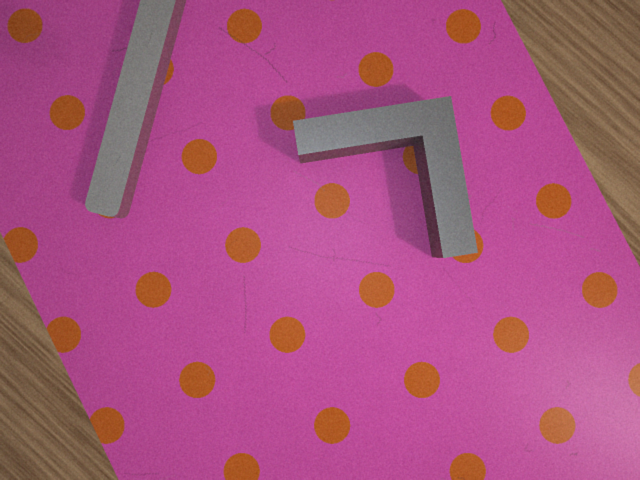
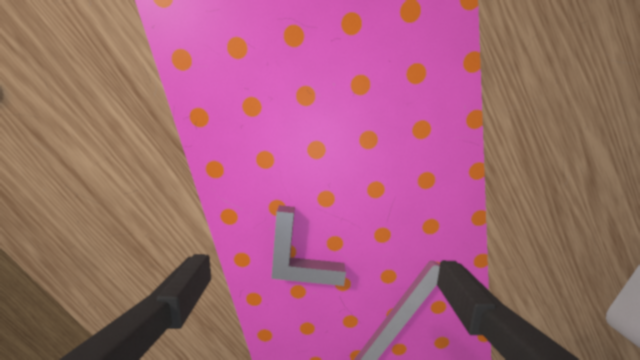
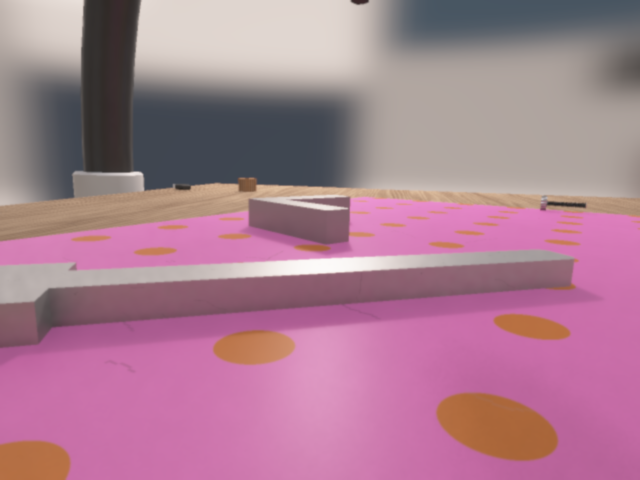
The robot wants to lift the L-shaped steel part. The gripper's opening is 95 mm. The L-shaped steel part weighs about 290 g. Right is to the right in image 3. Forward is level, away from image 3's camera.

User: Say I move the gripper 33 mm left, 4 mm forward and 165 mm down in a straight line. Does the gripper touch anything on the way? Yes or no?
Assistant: Yes
